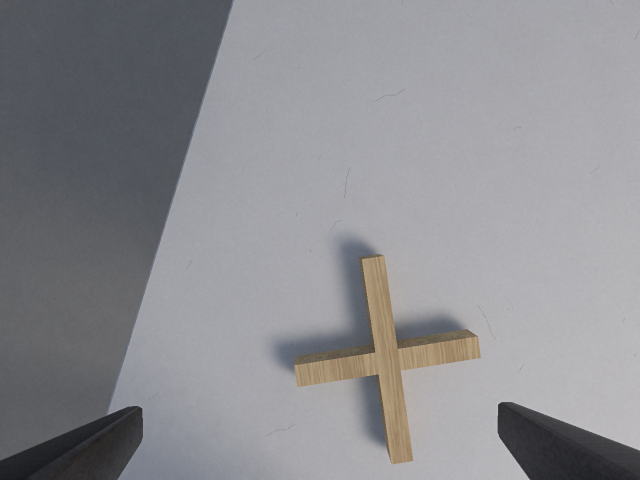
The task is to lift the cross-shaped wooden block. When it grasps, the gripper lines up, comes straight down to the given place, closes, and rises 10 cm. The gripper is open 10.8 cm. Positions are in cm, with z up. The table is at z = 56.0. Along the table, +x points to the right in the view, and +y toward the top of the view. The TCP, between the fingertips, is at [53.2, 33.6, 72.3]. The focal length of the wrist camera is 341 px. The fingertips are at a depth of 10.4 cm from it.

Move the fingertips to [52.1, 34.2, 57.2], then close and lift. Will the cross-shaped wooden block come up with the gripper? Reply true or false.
false
